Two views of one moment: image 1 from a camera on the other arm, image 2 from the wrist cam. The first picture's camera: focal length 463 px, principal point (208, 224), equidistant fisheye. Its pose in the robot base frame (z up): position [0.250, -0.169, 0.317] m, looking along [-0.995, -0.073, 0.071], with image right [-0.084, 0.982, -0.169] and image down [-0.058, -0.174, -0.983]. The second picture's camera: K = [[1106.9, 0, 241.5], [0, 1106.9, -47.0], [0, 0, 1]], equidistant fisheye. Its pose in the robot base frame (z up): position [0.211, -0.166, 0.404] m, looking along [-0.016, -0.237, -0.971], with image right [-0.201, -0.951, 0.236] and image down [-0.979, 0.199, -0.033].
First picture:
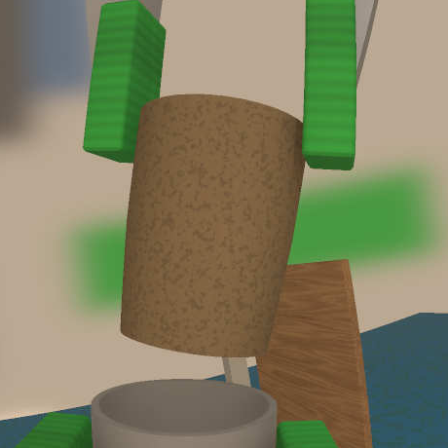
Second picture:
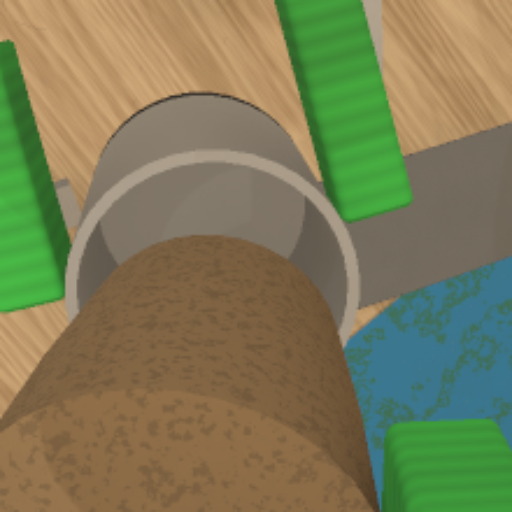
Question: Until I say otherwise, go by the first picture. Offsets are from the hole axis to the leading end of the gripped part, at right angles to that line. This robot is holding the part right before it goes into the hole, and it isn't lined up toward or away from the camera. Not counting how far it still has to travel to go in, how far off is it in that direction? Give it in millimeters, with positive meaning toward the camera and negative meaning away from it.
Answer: -2.5 mm
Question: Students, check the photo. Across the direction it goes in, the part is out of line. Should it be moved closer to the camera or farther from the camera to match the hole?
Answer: Closer
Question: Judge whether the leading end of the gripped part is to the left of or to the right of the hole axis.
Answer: right
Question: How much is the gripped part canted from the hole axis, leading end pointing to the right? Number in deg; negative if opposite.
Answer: -8
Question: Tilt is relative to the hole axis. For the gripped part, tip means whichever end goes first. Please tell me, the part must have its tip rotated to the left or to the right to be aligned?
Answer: To the right.
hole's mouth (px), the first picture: (183, 402)
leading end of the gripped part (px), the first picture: (193, 340)
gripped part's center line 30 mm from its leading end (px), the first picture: (218, 167)
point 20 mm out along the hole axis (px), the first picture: (184, 285)
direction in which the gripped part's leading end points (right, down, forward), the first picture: [-0.14, 0.99, -0.09]
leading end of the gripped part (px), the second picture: (210, 355)
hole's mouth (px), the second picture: (212, 293)
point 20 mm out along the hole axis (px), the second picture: (222, 364)
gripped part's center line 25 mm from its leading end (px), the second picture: (182, 488)
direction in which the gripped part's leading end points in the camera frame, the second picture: [0.06, -0.07, 1.00]
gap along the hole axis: 10.4 mm
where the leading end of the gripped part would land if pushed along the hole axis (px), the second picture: (206, 319)
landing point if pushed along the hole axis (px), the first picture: (193, 398)
